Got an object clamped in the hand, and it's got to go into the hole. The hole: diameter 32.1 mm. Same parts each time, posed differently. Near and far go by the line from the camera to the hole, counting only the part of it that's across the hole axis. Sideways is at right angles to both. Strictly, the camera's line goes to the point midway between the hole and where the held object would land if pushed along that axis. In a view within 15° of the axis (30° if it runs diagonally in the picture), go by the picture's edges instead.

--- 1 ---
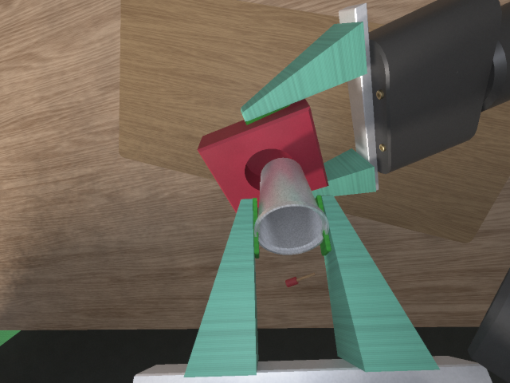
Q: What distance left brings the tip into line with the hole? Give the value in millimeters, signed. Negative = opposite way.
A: 6.4

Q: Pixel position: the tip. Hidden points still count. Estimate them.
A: (281, 176)

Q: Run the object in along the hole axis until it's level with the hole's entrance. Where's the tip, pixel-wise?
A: (280, 169)

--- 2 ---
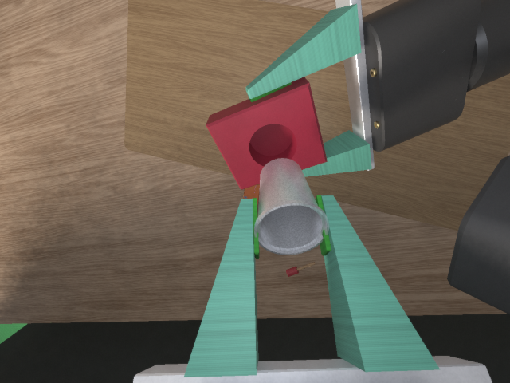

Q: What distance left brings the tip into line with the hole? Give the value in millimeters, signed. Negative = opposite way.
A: 1.7

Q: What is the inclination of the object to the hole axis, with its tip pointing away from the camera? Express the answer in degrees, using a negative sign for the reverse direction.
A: 0

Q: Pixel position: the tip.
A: (281, 176)

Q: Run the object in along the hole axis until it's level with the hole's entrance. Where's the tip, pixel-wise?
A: (276, 155)

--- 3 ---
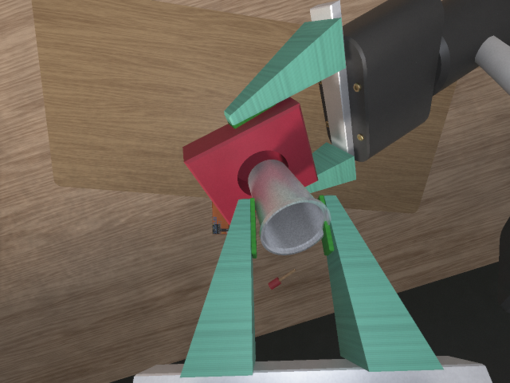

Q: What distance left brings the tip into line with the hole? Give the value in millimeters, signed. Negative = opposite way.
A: 1.5

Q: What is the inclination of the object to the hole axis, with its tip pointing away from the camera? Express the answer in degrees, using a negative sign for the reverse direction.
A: 2

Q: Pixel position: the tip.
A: (268, 178)

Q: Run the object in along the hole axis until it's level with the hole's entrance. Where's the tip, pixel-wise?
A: (267, 176)

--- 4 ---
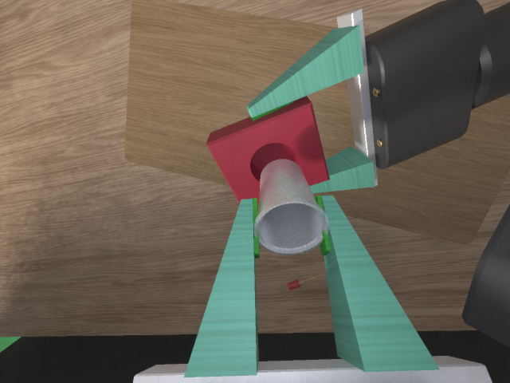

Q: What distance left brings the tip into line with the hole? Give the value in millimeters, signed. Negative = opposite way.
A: 2.8

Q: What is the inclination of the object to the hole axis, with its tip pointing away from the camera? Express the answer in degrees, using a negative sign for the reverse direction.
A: 0

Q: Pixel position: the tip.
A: (281, 177)

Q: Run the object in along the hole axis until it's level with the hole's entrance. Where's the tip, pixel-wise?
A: (278, 164)

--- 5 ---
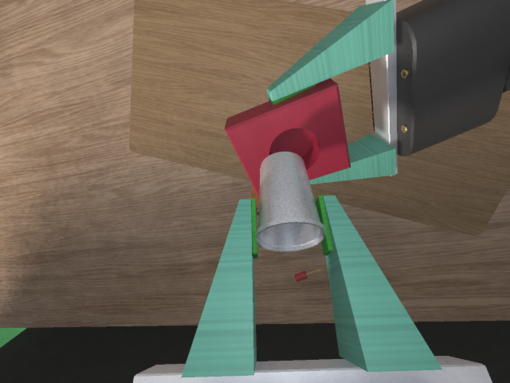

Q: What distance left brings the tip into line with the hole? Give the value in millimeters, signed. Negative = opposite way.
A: -9.5

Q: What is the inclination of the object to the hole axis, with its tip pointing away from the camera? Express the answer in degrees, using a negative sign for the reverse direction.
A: -16

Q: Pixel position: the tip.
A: (282, 167)

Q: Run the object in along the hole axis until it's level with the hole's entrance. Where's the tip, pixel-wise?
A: (279, 153)

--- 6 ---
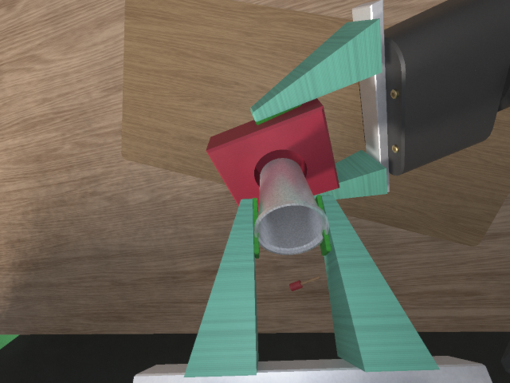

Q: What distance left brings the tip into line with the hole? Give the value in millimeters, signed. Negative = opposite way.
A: 0.0

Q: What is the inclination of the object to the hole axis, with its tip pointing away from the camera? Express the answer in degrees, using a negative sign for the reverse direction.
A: 0

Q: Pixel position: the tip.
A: (281, 176)

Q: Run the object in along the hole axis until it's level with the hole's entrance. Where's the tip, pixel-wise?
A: (280, 173)

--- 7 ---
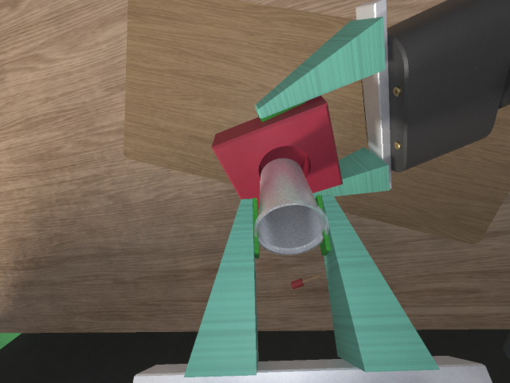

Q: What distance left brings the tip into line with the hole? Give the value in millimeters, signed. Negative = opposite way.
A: -2.6

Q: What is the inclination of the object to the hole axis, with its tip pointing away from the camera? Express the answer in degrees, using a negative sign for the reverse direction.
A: 0

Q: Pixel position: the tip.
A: (281, 176)

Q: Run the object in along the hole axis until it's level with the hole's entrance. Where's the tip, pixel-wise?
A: (280, 170)

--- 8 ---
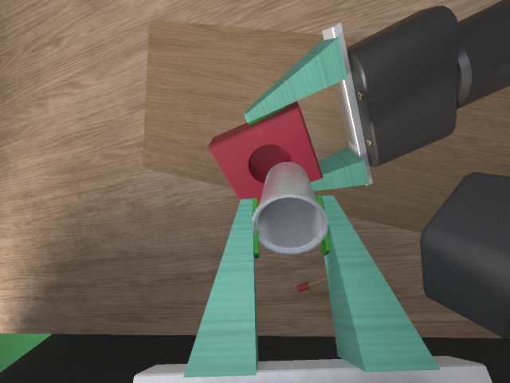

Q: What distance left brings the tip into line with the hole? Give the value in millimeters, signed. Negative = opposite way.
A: 9.9

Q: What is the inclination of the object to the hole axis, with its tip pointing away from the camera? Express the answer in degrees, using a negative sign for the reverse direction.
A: 4

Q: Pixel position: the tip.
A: (286, 181)

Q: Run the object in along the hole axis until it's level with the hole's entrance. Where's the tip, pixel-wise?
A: (283, 159)
